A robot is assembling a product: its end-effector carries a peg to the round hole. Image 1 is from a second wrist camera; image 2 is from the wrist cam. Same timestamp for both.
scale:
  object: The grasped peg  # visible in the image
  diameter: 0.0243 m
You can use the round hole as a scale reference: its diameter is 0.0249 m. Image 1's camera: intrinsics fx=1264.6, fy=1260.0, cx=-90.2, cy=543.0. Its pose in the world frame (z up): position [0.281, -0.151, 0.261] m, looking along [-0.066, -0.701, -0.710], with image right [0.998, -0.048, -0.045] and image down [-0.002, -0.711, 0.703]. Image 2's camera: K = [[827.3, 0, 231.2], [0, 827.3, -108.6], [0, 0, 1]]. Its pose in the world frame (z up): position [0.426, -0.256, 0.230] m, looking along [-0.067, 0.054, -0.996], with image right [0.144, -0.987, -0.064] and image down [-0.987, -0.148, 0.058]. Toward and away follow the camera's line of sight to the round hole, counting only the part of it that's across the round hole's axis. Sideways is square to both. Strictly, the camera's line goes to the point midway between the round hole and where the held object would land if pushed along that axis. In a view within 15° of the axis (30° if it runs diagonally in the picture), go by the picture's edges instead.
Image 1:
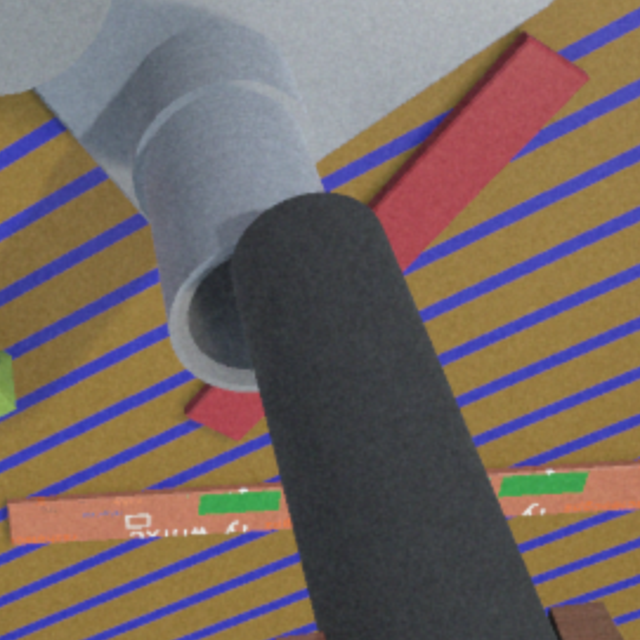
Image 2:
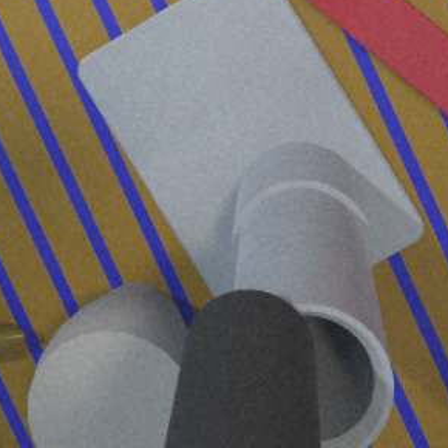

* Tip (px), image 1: (307, 260)
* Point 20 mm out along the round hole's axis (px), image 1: (283, 390)
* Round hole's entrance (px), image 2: (308, 386)
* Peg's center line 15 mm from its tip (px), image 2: (246, 407)
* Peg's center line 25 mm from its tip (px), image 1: (337, 352)
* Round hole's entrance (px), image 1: (264, 317)
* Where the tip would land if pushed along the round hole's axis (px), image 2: (250, 349)
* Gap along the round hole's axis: 1 mm
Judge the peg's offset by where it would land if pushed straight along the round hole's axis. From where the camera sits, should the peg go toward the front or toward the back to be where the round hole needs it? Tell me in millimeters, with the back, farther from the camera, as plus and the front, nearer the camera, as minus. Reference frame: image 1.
+9 mm
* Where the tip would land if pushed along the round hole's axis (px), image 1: (306, 256)
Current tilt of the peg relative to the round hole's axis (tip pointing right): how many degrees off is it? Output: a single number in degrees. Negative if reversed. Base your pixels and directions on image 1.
0
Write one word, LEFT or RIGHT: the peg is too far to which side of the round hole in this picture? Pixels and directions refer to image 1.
RIGHT
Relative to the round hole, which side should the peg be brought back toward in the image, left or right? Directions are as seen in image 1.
Left
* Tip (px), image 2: (249, 352)
